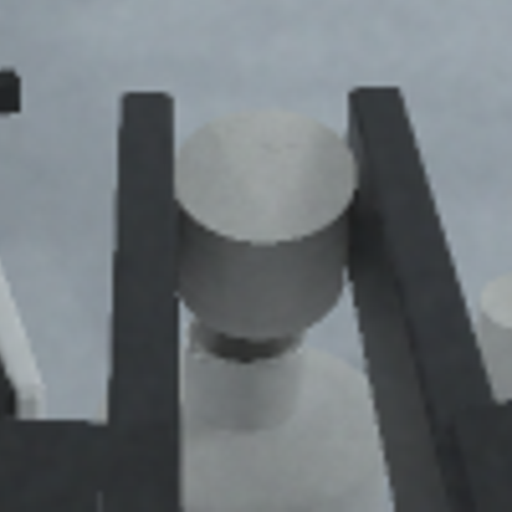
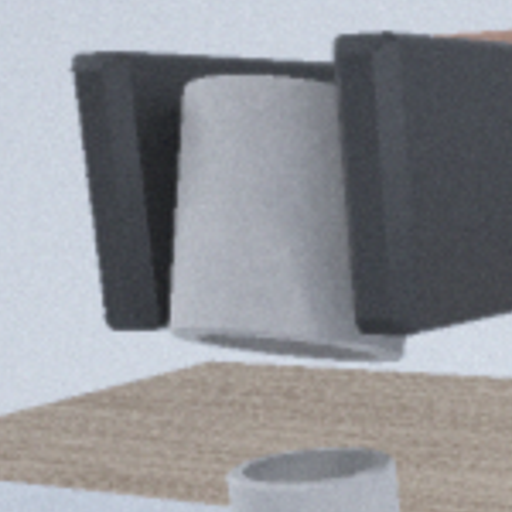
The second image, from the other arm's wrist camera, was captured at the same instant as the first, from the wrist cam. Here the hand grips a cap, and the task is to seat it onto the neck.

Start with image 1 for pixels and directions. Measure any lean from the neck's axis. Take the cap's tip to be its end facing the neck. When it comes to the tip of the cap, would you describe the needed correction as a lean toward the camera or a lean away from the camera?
Toward
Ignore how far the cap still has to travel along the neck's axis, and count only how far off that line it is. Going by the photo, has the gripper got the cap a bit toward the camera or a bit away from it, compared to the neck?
A bit toward the camera, 0.7 mm.
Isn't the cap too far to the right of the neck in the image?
Yes
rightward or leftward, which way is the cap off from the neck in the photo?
rightward
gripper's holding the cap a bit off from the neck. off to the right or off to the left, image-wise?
to the right
